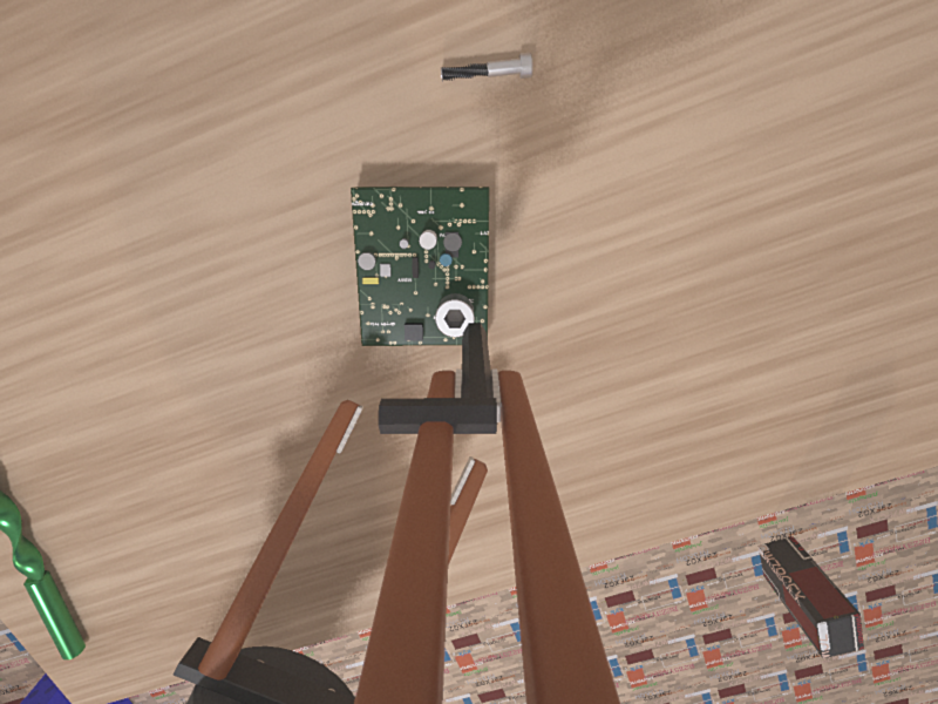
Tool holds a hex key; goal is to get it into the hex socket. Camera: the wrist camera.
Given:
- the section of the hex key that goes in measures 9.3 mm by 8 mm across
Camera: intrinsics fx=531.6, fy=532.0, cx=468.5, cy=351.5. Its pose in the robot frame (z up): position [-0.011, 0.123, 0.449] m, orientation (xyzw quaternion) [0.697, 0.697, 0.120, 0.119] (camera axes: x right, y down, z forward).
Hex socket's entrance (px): (454, 318)
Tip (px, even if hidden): (474, 332)
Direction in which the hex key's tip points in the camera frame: [0.00, -0.33, 0.94]
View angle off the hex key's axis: 17.4°
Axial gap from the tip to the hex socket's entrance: 26 mm
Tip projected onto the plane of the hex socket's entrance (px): (473, 314)
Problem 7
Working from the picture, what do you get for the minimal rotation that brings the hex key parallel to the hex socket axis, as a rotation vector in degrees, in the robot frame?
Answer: [0, 0, 0]
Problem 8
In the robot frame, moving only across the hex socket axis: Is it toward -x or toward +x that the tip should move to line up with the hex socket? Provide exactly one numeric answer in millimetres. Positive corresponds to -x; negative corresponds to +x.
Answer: -2
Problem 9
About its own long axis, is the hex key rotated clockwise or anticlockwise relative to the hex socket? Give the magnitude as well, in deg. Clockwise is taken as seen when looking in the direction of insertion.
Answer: 0.0°
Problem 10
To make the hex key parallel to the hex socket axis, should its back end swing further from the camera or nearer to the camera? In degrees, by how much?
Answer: 0.0°
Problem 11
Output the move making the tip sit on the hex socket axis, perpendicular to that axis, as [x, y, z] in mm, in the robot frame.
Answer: [2.0, -8.2, 0.0]
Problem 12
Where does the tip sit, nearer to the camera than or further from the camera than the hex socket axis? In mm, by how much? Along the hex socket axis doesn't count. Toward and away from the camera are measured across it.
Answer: Nearer, 2 mm
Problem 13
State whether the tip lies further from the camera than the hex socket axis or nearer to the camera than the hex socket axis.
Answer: Nearer
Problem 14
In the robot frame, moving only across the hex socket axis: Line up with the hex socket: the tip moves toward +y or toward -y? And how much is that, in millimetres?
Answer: -y, 8 mm
